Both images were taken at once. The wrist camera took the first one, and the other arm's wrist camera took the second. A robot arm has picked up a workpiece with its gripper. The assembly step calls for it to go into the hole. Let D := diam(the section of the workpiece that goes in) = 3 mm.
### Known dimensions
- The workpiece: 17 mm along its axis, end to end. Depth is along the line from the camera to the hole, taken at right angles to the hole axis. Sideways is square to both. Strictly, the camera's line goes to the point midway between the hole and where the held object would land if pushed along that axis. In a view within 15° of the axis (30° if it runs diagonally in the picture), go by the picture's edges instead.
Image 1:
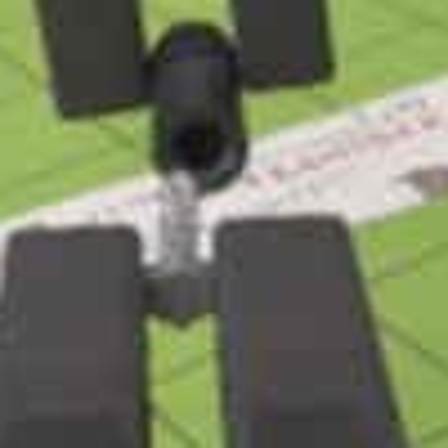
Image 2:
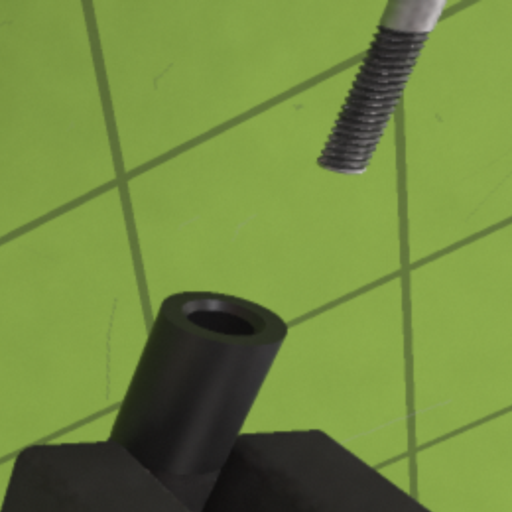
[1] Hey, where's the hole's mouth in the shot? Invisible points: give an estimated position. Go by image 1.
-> [200, 150]

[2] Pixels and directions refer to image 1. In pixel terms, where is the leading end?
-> [179, 187]

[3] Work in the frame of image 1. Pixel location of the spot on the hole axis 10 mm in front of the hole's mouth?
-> [204, 199]

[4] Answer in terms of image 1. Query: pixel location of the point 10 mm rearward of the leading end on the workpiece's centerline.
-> [179, 248]

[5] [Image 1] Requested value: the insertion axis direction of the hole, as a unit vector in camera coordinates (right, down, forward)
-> [0.01, -0.33, 0.94]

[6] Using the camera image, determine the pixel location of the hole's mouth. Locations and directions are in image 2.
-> [223, 317]

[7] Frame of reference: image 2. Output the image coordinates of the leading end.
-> [340, 167]

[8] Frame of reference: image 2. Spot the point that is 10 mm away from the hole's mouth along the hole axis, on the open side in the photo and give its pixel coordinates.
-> [281, 186]

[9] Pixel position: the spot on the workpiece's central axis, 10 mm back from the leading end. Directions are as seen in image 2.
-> [415, 3]

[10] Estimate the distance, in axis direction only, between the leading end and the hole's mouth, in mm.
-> 12.1

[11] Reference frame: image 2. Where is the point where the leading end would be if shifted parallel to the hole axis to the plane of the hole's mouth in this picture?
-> [263, 331]

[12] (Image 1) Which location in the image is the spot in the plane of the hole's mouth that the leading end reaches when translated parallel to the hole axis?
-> [177, 128]

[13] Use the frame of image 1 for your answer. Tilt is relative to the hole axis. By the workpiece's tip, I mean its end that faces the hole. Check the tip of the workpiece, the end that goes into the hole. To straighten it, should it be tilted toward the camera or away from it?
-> Away from it

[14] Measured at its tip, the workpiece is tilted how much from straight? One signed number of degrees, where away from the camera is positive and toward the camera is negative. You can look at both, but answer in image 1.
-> -2°

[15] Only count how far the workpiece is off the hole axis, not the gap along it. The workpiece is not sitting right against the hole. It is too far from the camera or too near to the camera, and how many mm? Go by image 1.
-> Too near to the camera, by 2.2 mm.

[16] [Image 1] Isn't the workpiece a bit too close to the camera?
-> Yes

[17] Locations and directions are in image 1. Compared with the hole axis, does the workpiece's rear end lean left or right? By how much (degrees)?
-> 1° left

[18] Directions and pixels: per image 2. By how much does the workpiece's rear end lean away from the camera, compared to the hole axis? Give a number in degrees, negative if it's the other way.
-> 2

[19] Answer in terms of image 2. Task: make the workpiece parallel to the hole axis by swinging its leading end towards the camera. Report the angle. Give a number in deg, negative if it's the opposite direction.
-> -2

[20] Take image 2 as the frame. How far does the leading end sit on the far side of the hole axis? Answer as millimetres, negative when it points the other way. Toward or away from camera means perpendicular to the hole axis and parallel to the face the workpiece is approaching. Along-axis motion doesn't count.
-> -0.7

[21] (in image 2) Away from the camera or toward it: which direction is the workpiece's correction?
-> Away from the camera.
